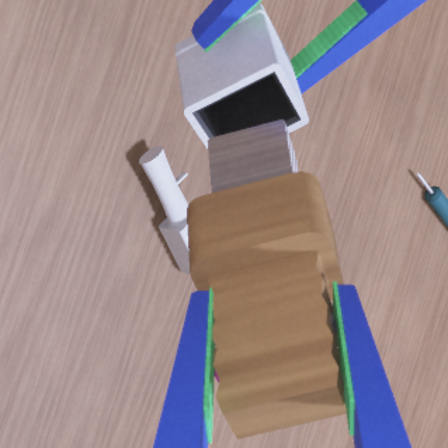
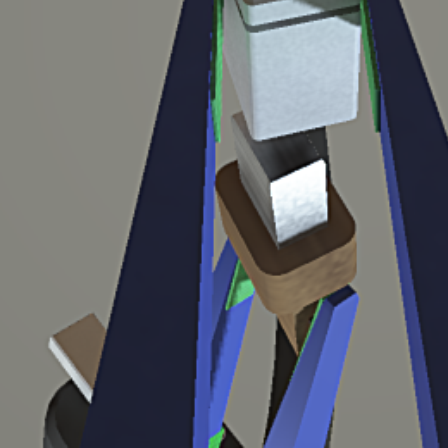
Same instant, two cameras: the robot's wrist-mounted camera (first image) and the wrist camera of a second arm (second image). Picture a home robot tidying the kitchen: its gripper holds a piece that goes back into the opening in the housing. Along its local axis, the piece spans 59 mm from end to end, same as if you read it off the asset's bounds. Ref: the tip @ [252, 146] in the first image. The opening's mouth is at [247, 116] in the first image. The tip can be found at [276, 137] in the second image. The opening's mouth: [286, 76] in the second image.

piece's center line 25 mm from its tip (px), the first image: [264, 244]
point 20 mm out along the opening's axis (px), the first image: [261, 177]
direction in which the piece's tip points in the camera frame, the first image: [-0.14, -0.78, 0.61]
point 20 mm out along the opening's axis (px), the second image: [288, 165]
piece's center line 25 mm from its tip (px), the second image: [286, 221]
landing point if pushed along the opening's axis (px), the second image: [274, 79]
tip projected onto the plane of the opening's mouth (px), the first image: [243, 109]

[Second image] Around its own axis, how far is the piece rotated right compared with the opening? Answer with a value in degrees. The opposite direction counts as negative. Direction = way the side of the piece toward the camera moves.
10

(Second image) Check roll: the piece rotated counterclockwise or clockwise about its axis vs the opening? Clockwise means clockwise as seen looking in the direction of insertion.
clockwise

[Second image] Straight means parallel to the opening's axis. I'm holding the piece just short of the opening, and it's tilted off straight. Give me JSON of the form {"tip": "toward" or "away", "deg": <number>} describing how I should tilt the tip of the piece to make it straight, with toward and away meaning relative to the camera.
{"tip": "away", "deg": 6}

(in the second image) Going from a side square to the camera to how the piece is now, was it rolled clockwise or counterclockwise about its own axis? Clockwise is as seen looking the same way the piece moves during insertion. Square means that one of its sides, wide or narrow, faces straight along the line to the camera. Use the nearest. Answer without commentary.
clockwise

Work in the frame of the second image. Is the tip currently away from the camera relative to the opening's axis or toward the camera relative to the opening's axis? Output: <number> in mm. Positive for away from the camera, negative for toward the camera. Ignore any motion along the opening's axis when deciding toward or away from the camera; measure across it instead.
-0.5

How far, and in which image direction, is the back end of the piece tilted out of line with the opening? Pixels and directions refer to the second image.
3° to the right

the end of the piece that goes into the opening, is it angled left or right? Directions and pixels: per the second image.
left

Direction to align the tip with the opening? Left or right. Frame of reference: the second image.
right

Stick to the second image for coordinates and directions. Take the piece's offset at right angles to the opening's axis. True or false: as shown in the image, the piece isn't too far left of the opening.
False

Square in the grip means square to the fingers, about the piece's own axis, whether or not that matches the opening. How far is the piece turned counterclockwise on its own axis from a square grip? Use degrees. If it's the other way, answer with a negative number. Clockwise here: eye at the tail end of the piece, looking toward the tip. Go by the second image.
13
